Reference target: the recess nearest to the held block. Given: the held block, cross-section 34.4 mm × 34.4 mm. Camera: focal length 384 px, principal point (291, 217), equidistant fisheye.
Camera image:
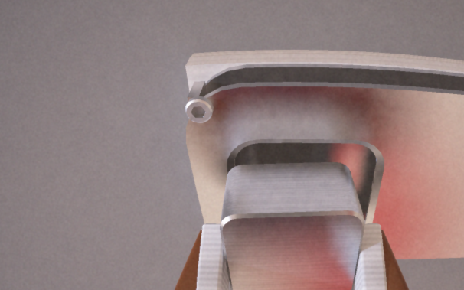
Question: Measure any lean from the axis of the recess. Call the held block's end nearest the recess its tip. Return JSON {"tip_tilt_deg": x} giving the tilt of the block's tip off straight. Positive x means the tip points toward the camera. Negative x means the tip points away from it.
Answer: {"tip_tilt_deg": -5.7}

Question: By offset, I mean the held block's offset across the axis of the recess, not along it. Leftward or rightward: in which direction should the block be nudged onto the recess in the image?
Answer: Rightward

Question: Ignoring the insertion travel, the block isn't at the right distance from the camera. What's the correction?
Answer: Bring it closer to the camera.

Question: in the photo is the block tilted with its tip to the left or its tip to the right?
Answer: left

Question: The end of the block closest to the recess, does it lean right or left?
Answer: It leans left.
